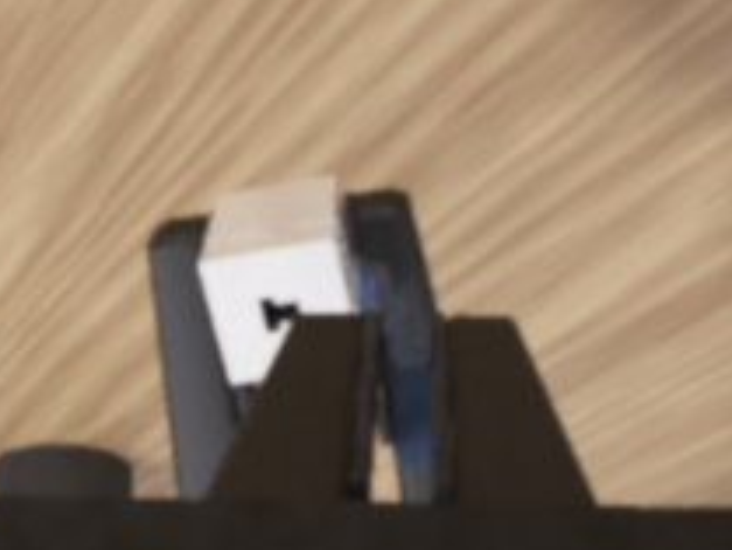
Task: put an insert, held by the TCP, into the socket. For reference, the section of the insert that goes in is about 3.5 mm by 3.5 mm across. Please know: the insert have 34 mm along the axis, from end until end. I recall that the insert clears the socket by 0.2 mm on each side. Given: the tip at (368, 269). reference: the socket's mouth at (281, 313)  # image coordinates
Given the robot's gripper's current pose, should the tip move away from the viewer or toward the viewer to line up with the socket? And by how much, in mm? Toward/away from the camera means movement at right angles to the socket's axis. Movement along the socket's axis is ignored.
5.9 mm away

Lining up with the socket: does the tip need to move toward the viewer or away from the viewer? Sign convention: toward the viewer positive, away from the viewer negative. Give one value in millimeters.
-5.9

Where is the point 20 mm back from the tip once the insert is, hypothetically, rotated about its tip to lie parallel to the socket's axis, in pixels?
(370, 349)

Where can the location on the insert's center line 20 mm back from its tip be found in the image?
(392, 348)

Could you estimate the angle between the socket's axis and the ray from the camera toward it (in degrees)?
24

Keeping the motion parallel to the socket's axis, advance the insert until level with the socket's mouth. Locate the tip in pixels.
(368, 268)

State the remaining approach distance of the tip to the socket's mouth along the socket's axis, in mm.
0.3 mm

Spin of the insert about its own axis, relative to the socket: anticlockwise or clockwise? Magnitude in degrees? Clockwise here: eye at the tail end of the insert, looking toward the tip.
Can't tell exactly from this view: somewhere between 26° clockwise and 2° anticlockwise. I'd look again from closer, or from another side.

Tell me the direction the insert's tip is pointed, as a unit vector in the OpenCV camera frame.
[-0.17, -0.44, 0.88]
